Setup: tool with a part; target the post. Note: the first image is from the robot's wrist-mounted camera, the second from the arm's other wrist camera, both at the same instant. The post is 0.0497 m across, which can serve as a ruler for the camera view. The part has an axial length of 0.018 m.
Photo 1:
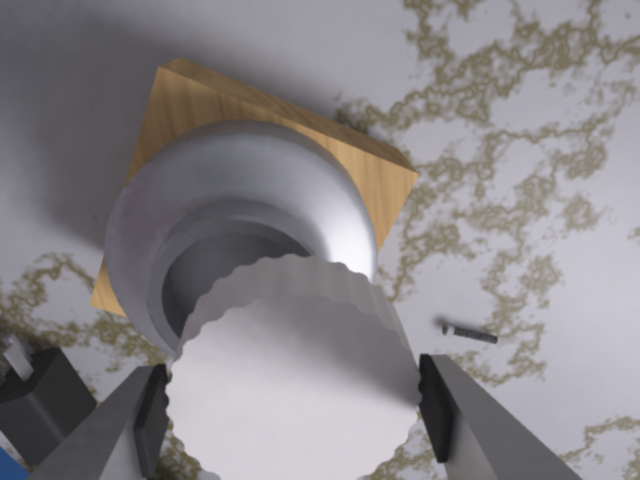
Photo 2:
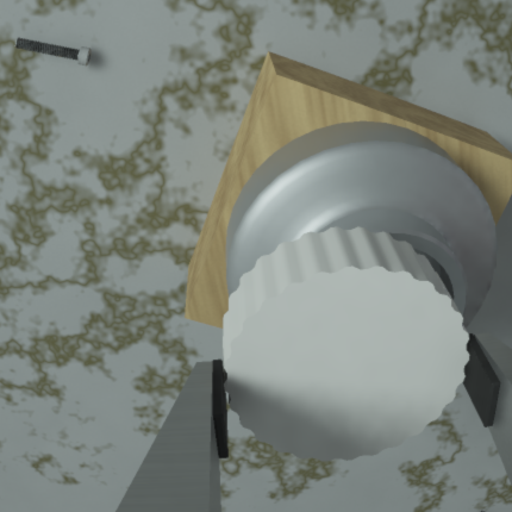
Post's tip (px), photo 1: (238, 302)
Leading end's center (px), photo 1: (294, 353)
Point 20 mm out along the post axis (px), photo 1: (231, 346)
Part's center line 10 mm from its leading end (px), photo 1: (295, 380)
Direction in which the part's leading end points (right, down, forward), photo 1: [-0.06, -0.40, 0.91]
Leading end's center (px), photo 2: (336, 328)
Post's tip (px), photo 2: (382, 311)
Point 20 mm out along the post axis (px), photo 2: (399, 355)
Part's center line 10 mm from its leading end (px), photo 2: (343, 352)
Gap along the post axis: 15.0 mm
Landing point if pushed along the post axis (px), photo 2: (328, 296)
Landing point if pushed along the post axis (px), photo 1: (293, 320)

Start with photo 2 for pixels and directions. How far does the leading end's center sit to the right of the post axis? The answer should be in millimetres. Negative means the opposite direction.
-12.3

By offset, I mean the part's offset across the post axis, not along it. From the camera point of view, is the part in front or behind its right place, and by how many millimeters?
In front, 10.4 mm

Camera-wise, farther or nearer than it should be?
Nearer
